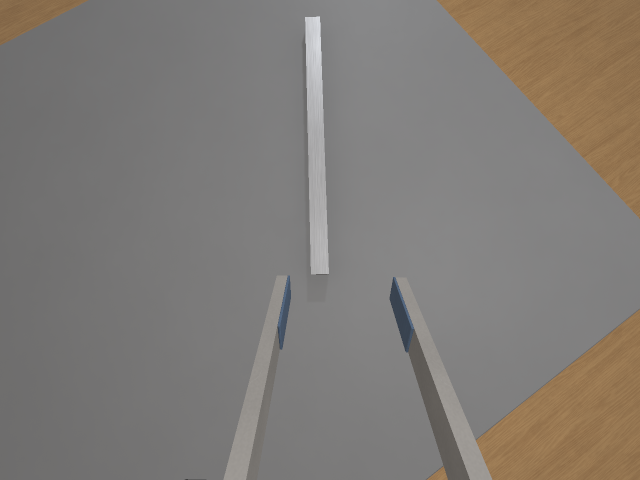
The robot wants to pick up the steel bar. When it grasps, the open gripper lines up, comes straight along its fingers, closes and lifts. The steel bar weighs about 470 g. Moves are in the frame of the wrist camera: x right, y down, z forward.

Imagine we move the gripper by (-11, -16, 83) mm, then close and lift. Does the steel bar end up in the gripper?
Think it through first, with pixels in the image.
Open fingertips: (288, 250) and (353, 251)
Their height above the table: 23 mm
Way in: clear.
Between the pads: nothing. They close 6 mm short of it.
Answer: No

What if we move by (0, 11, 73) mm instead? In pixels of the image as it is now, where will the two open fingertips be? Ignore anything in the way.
(300, 284) and (367, 285)

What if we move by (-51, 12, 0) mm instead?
(199, 308) and (300, 310)

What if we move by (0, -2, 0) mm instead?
(290, 283) and (391, 284)

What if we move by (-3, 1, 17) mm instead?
(289, 283) and (379, 285)

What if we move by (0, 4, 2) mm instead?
(291, 292) and (389, 294)

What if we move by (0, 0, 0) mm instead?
(290, 286) and (391, 288)

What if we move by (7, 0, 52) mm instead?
(307, 274) and (381, 275)
